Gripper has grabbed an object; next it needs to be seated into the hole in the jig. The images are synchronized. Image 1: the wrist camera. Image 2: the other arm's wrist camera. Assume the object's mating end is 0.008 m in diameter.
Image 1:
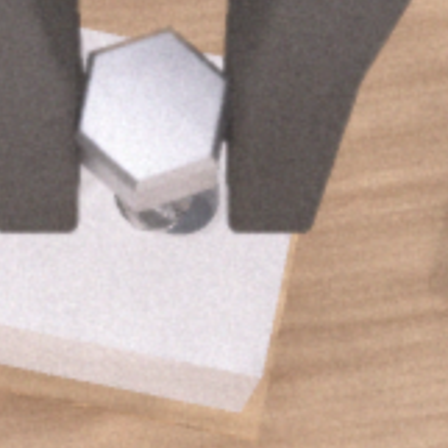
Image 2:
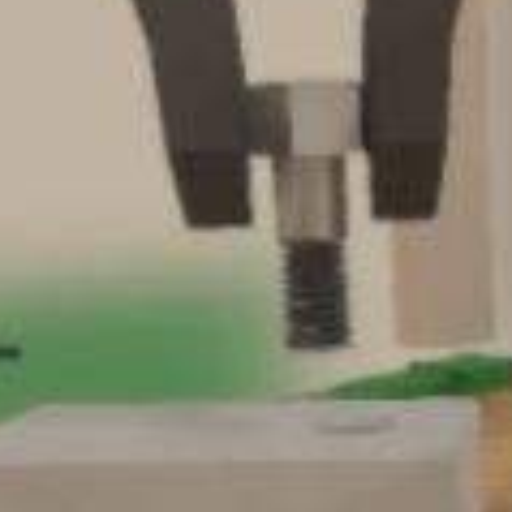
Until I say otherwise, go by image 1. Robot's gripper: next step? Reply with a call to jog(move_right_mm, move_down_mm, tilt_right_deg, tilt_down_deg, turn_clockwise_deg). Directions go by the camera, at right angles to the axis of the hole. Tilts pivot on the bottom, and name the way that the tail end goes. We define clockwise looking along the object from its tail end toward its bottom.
jog(3.0, -2.9, 0, 0, 0)
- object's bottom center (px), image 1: [153, 195]
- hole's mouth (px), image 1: [180, 192]
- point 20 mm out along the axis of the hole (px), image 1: [184, 135]
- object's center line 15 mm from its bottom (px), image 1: [153, 151]
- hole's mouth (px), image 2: [350, 424]
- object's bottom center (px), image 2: [319, 348]
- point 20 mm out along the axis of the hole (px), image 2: [341, 243]
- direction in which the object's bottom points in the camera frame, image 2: [0.04, 0.97, 0.26]
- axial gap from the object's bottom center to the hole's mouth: 9.2 mm
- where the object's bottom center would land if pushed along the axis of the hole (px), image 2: [324, 431]
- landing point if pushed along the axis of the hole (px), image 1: [153, 218]
